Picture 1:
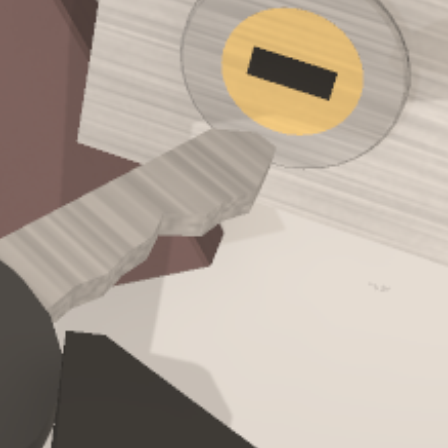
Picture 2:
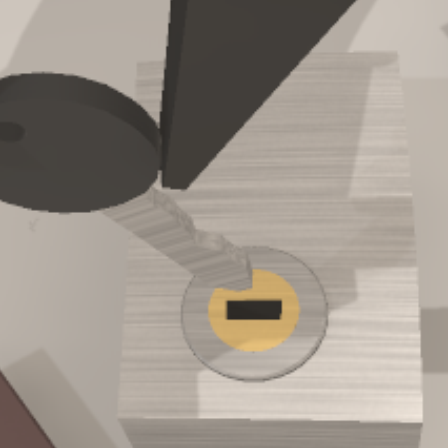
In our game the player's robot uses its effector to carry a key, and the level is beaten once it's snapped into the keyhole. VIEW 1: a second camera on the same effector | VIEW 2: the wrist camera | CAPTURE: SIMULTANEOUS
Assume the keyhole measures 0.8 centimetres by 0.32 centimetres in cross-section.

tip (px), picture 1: (263, 150)
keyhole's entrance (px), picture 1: (291, 73)
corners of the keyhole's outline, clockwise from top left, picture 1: (253, 45), (337, 72), (329, 100), (246, 74)
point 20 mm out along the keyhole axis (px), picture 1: (241, 203)
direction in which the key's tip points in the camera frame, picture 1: [0.76, -0.36, 0.54]
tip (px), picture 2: (246, 281)
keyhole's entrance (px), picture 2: (253, 309)
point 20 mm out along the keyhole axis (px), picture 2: (238, 239)
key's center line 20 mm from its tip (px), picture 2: (156, 217)
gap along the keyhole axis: 1.09 cm
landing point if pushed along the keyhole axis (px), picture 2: (253, 318)
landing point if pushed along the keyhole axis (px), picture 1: (288, 84)
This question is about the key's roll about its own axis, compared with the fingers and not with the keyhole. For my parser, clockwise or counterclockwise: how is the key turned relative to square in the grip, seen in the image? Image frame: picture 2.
clockwise
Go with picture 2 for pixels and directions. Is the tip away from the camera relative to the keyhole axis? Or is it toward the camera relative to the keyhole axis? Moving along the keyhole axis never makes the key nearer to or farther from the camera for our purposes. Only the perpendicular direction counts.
toward
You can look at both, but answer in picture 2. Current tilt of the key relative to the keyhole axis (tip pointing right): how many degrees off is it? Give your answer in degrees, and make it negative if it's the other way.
27
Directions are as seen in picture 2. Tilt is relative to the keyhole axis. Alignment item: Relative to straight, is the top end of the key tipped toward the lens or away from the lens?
The top end is tipped 5° away from the lens.
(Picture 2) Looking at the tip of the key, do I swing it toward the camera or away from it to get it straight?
Away
